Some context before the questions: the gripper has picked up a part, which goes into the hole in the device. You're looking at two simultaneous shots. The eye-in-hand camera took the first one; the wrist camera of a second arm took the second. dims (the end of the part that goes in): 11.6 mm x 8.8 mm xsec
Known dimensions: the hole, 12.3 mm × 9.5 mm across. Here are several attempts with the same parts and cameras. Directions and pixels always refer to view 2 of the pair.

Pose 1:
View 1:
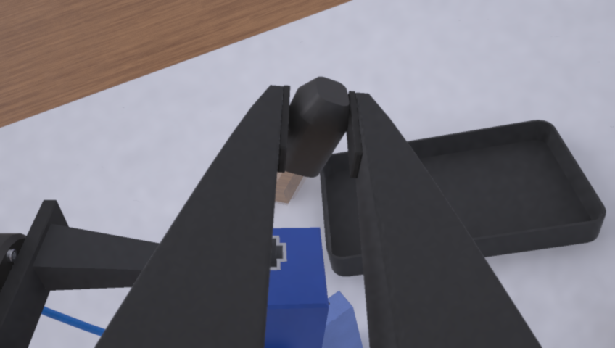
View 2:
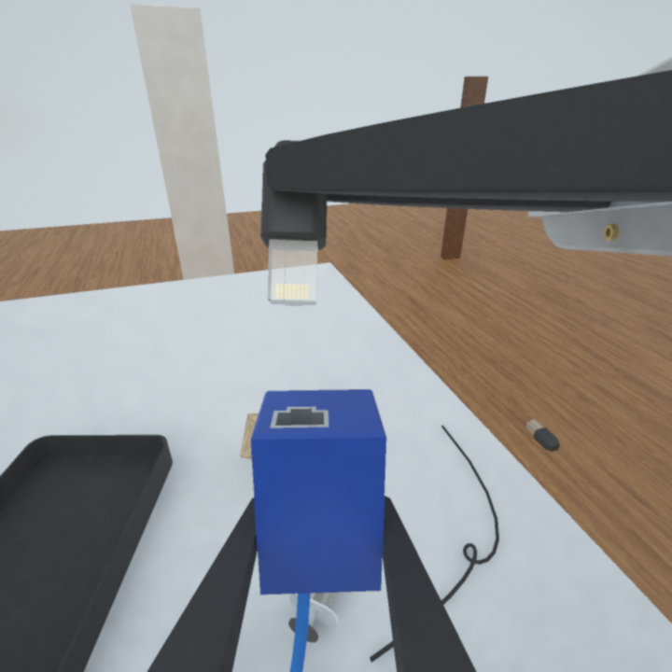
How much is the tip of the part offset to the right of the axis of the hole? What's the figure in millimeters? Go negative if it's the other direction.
-1.1

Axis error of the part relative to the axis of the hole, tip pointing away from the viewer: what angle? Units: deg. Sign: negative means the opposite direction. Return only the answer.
-20

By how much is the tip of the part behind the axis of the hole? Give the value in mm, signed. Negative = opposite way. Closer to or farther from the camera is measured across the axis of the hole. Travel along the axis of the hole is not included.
3.2

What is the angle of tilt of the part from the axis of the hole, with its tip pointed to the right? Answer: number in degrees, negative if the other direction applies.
-3
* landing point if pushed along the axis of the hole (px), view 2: [295, 413]
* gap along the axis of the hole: 29.9 mm

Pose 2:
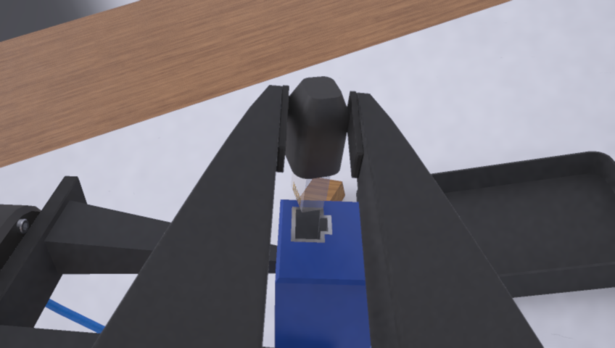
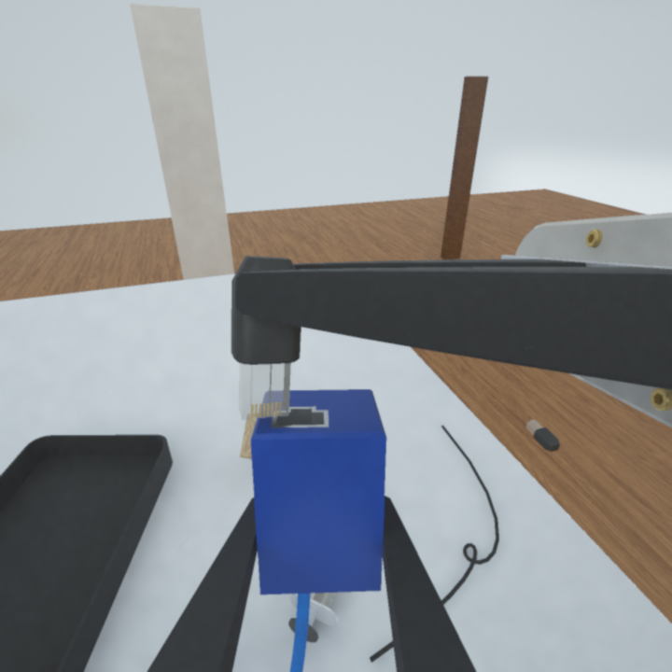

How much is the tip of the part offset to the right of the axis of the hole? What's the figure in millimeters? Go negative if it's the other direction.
-9.3

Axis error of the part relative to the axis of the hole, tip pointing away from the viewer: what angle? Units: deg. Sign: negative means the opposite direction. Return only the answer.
-3

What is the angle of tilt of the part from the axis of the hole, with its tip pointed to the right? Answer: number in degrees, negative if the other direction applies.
-4
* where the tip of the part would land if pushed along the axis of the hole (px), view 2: [263, 420]
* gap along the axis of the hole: 2.0 mm

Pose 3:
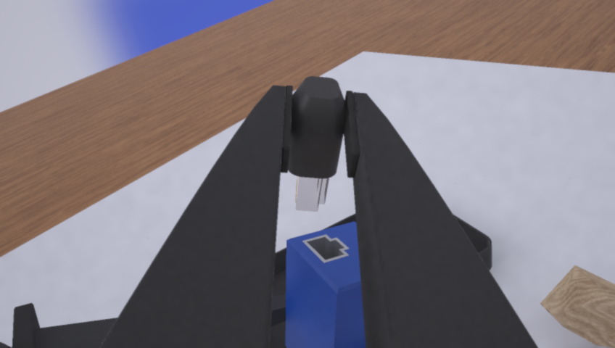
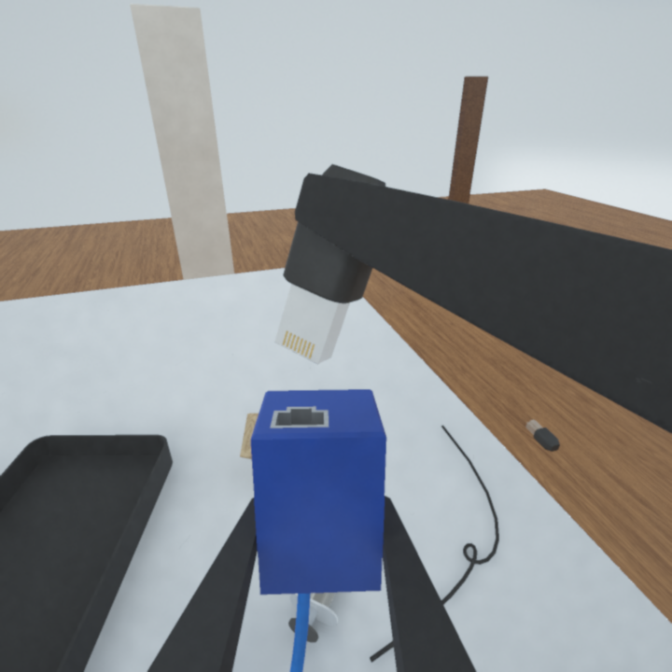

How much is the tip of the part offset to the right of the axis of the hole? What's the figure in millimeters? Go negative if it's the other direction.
1.0

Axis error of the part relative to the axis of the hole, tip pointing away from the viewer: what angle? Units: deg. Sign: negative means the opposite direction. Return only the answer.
6

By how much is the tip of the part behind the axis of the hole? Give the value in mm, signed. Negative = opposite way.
-8.5

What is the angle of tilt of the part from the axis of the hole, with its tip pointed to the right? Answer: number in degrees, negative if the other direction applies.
-17
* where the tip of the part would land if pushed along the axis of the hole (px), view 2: [304, 434]
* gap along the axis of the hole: 21.2 mm

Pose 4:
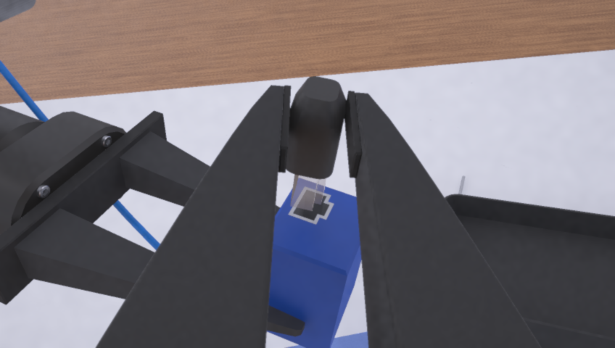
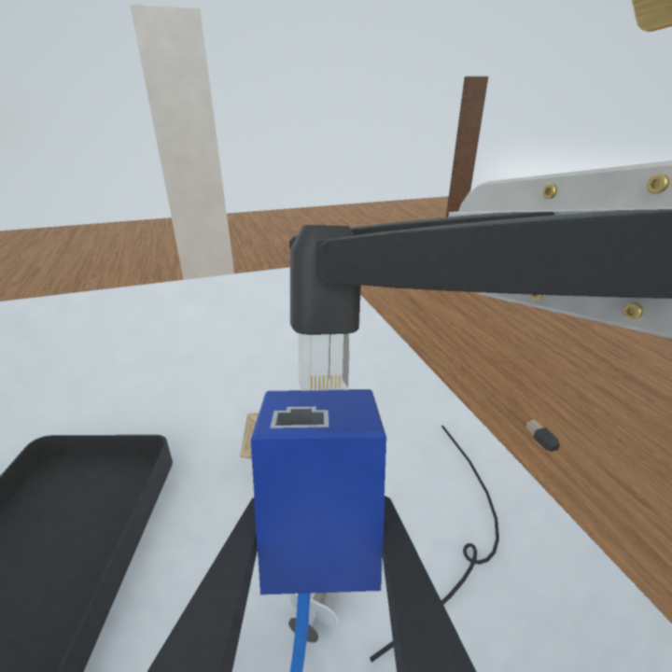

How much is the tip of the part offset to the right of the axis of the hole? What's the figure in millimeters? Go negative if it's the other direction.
5.9

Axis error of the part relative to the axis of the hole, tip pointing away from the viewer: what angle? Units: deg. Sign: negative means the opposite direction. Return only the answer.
-2

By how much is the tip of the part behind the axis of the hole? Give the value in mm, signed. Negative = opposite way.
-0.7

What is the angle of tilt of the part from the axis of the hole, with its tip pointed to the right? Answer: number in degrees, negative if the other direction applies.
-2
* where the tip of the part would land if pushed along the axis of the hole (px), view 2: [323, 419]
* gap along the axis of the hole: 9.2 mm

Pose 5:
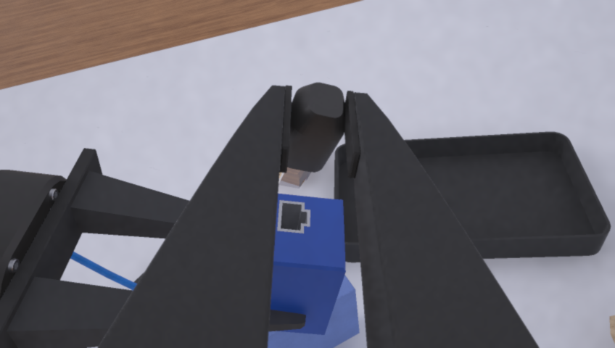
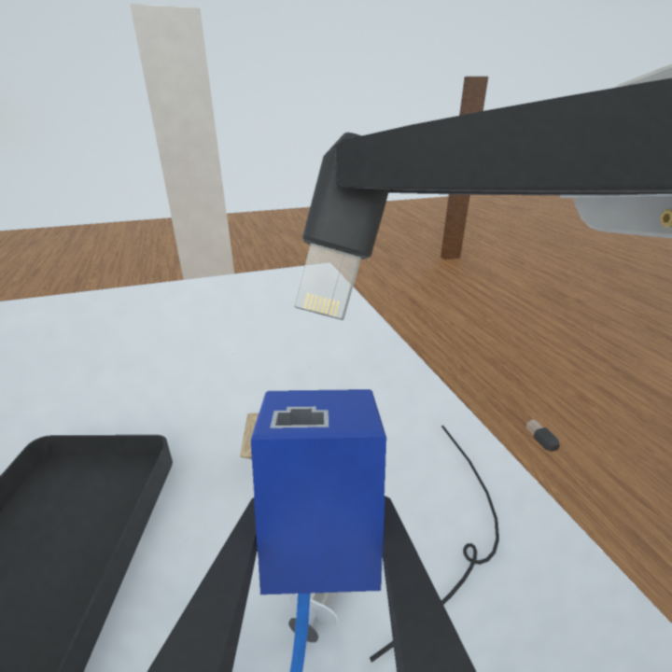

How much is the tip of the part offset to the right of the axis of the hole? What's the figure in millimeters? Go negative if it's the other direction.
5.0

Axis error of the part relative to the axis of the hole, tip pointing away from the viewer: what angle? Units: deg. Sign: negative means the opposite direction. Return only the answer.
-8

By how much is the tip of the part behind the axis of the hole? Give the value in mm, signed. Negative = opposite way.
-3.5

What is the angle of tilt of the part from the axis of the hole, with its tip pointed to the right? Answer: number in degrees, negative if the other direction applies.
-16
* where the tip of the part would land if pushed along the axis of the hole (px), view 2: [320, 424]
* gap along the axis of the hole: 28.7 mm
